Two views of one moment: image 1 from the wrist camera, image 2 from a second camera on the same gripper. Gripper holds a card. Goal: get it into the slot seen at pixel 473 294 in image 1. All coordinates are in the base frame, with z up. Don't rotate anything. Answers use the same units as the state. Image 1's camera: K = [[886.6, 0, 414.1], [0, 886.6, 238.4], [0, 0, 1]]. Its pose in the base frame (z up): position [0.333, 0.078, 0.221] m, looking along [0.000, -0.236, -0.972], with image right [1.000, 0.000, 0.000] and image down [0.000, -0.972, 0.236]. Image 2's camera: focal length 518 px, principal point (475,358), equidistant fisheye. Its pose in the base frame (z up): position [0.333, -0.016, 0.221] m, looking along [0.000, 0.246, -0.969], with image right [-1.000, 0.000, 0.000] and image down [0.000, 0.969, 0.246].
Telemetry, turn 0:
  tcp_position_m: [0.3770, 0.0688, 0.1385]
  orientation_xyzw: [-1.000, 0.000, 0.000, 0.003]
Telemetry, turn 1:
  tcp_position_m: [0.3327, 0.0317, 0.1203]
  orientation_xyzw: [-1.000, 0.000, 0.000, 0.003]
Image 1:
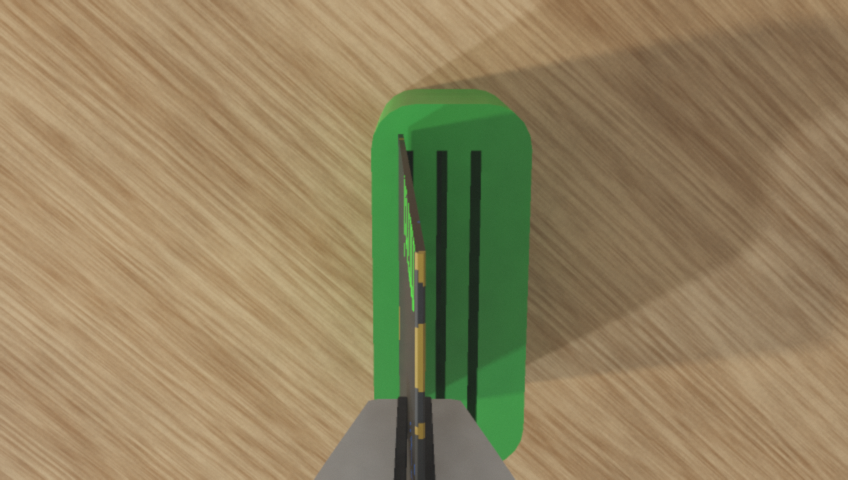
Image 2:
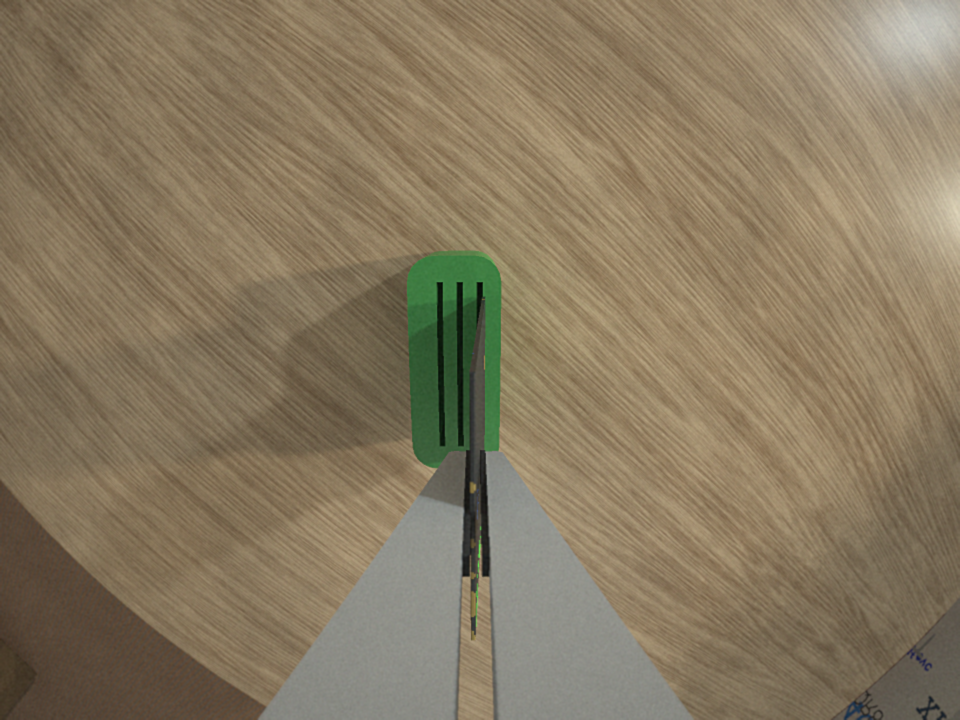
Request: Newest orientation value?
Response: [-1.000, 0.000, 0.000, 0.003]
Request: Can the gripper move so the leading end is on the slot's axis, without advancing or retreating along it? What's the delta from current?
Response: [0.0138, -0.0038, 0.0000]
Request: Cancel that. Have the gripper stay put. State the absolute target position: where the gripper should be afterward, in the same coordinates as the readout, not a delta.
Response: [0.3327, 0.0317, 0.1203]
